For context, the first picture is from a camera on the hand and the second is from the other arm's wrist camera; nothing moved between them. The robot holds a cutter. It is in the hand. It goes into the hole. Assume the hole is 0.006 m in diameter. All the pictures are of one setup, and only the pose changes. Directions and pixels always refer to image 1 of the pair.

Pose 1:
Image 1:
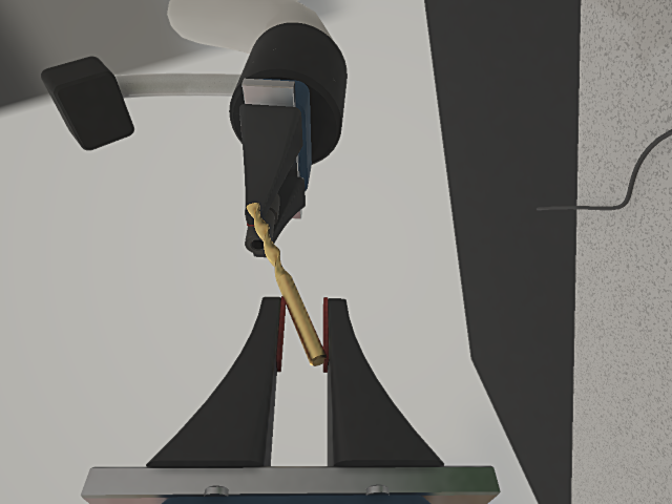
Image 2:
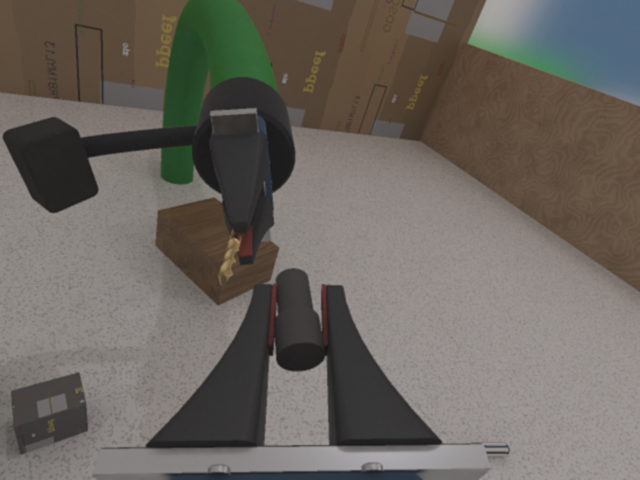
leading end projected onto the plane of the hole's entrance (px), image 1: (253, 201)
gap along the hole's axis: 2.3 mm

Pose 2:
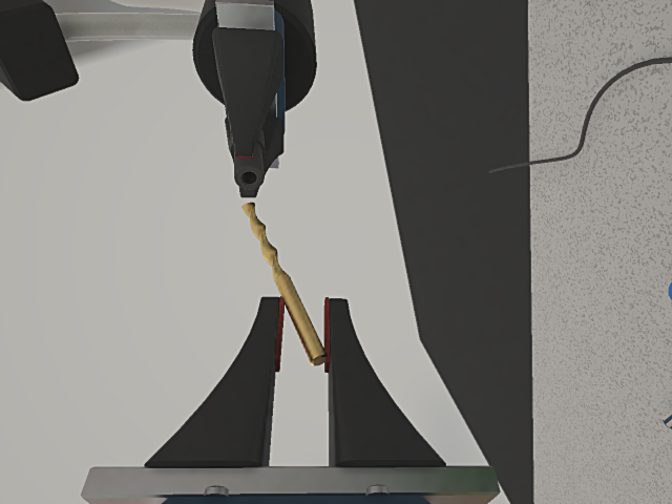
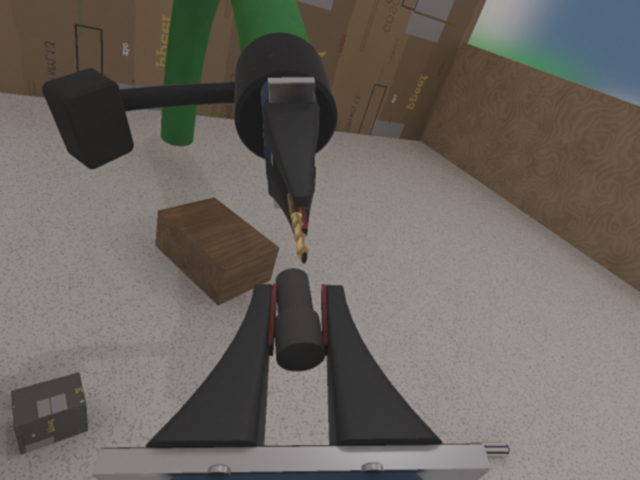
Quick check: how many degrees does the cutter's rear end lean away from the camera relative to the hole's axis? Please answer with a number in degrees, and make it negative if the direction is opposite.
0.3
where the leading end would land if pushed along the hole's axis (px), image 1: (247, 189)
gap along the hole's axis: 10.0 mm

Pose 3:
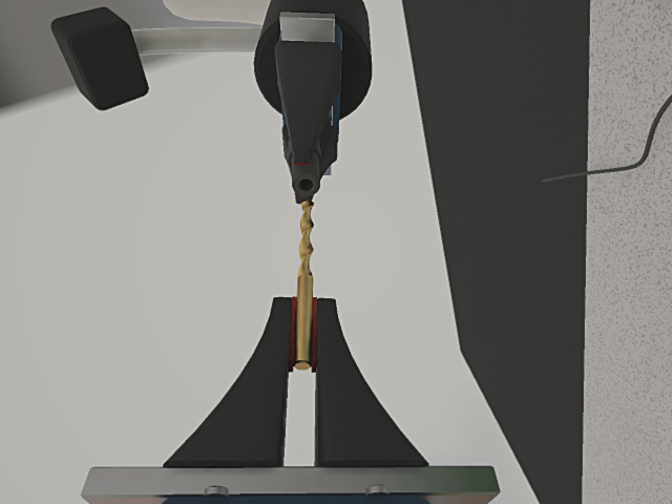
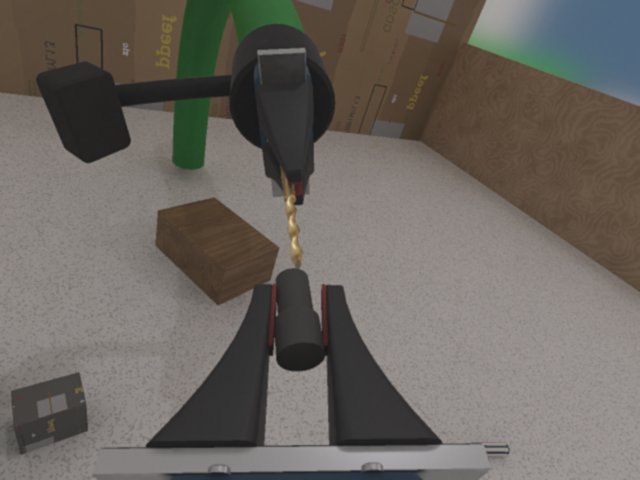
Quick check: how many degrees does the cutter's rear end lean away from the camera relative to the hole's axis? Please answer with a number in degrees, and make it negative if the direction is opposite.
0.1
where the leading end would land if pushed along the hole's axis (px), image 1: (307, 191)
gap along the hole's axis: 8.1 mm

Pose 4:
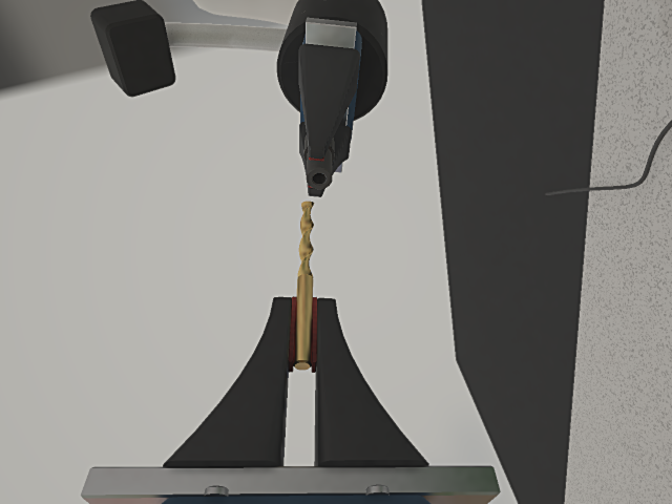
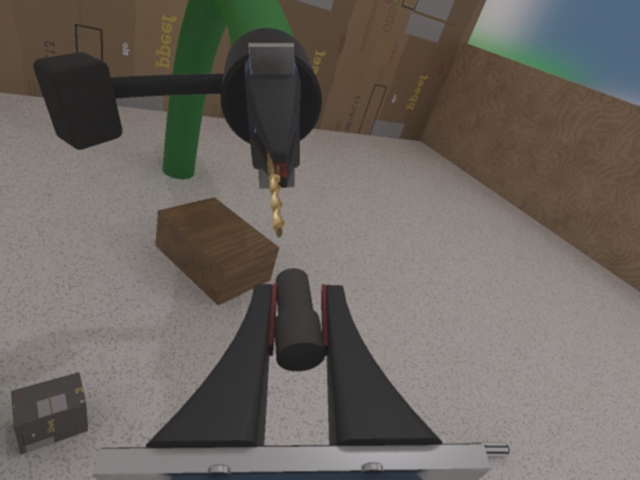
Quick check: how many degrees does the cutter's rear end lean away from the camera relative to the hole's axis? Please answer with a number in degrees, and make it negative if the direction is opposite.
0.0
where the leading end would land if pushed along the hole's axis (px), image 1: (308, 172)
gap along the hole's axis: 21.8 mm
